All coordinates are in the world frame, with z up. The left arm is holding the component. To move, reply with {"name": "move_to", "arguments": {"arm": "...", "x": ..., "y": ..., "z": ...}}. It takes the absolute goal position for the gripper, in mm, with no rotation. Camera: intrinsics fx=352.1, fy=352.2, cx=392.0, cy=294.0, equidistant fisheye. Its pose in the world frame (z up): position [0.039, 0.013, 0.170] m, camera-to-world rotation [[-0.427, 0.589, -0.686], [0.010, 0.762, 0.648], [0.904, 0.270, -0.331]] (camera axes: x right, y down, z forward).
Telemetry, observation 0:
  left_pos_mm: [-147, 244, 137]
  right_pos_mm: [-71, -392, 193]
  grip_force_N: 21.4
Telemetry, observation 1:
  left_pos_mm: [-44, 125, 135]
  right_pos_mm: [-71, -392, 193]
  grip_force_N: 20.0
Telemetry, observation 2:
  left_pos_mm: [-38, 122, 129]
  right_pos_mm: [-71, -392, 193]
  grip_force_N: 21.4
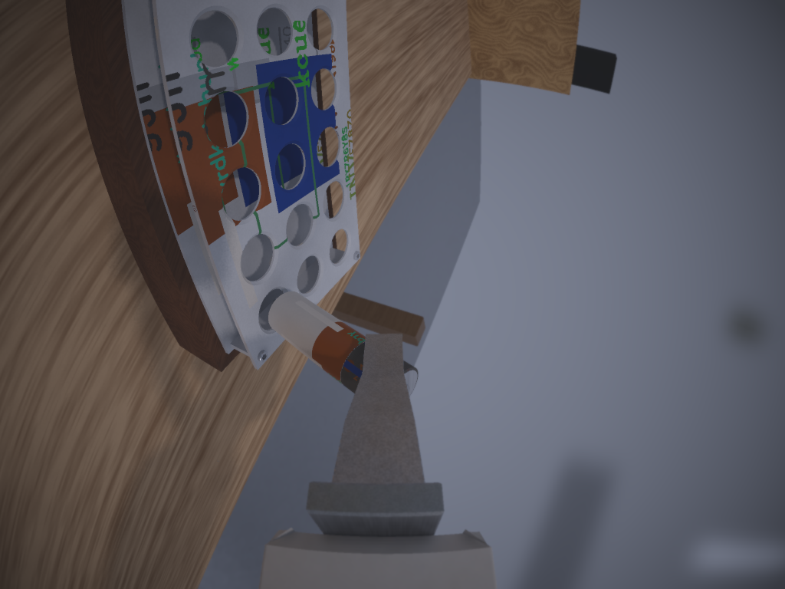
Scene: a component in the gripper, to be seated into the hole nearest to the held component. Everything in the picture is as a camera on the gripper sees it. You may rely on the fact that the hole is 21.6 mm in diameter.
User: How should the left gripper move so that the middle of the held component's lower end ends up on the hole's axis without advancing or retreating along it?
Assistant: {"name": "move_to", "arguments": {"arm": "left", "x": -39, "y": 126, "z": 129}}

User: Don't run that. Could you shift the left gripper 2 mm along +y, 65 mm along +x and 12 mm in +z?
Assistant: {"name": "move_to", "arguments": {"arm": "left", "x": 27, "y": 124, "z": 141}}
